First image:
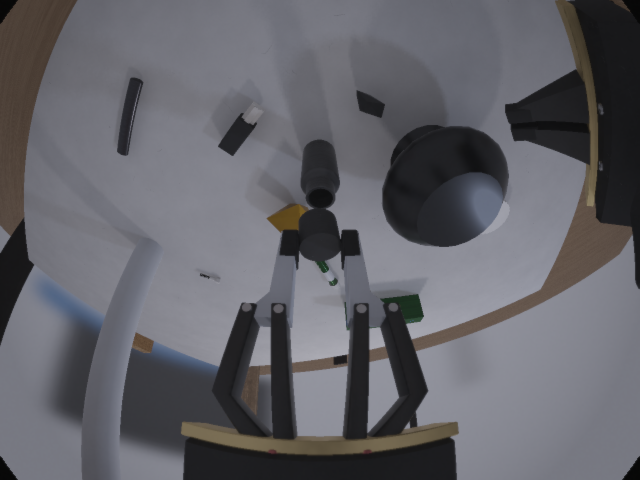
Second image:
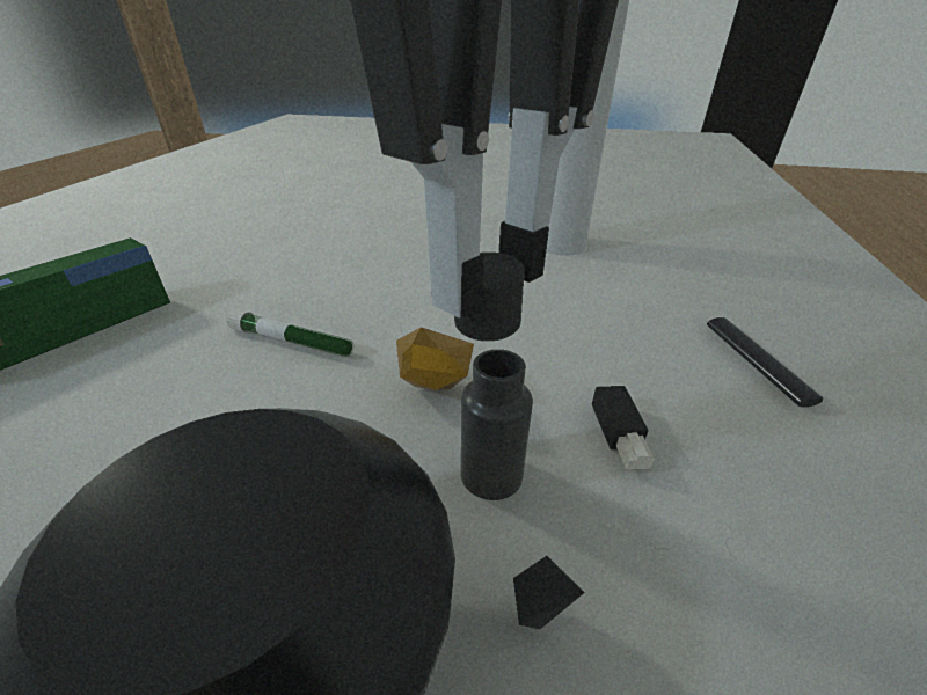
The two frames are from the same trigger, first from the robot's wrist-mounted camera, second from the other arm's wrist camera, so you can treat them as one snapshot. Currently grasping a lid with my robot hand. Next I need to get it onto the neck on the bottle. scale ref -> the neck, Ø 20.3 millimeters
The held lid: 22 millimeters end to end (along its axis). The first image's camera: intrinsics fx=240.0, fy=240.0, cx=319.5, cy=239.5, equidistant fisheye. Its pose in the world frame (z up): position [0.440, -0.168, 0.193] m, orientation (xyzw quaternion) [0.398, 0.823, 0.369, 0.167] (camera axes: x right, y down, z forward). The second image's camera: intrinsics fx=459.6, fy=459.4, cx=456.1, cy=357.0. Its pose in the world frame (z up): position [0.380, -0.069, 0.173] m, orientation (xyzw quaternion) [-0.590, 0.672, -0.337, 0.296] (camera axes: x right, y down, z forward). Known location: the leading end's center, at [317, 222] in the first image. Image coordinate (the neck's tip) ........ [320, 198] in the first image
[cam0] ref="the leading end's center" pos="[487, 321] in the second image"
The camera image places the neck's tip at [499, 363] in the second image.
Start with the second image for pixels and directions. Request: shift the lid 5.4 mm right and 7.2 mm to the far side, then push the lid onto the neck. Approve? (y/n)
No. That move goes the wrong way. Tilt the lid's tail end 4° to the far side, pivoting on its leading end. Shift the lid 5.4 mm right and 7.2 mm to the near side. Then push it straight on.
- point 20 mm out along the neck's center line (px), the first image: [321, 218]
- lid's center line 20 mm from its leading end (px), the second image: [488, 274]
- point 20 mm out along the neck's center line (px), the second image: [502, 319]
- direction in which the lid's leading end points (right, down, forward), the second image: [0.04, 0.76, 0.65]
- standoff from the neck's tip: 14.4 mm
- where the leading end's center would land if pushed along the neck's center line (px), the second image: [486, 351]
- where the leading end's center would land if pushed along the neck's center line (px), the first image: [317, 208]
